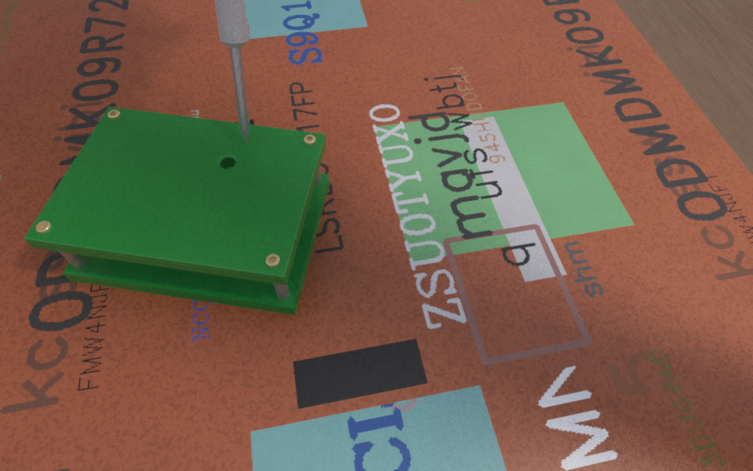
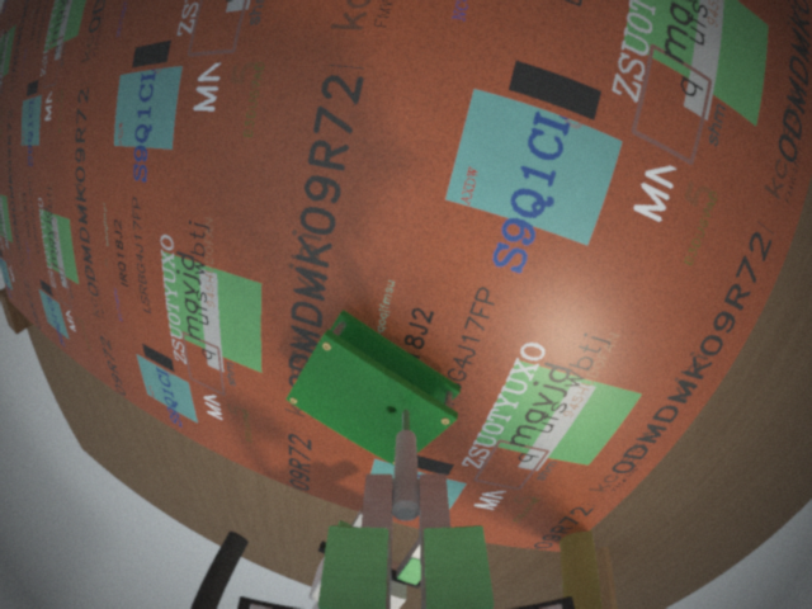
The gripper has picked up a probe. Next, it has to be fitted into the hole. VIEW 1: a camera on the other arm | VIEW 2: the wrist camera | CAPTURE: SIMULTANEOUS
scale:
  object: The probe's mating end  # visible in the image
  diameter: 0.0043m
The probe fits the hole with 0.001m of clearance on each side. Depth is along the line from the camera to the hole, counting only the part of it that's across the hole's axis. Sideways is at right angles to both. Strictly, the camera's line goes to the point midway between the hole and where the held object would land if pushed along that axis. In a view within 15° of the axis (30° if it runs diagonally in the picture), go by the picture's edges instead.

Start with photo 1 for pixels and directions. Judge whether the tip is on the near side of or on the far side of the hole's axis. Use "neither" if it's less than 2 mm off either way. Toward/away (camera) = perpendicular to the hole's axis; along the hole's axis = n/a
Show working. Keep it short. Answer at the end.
Photo 1: tip at (246, 143), hole at (227, 161)
Photo 2: tip at (405, 408), hole at (391, 410)
Let g be the gap along the axis, d the offset away from photo 1's camera, and s the offset to the right in photo 1
s ≈ 9.9 mm
In photo 1 it looks 4.9 mm out along the axis: 0.69 g + 0.72 d - 0.02 s = 4.9
In photo 2 it looks -4.1 mm out along the axis: 0.7 g - 0.7 d - 0.15 s = -4.1
Solving: g = 1.7 mm, d = 5.4 mm
=> Far side
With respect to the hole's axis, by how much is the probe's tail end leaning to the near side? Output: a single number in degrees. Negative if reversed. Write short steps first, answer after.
If it were straight, the probe would be seen about 45° from end-on
It's seen about 66° from end-on
Its tail end leans 66 - 45 = 21° to the far side, so its tip points to the near side
=> -21
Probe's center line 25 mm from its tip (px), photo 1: (239, 83)
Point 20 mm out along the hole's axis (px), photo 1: (214, 126)
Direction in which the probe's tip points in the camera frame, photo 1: [-0.04, 0.82, 0.57]
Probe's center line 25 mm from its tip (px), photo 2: (405, 425)
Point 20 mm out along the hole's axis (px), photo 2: (383, 432)
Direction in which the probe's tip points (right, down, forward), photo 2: [0.00, -0.09, 1.00]
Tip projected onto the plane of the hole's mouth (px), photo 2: (406, 407)
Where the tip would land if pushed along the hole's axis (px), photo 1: (247, 145)
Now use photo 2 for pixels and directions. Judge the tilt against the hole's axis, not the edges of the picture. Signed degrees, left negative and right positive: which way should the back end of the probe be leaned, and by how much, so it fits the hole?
-5°
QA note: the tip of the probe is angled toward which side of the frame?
Left
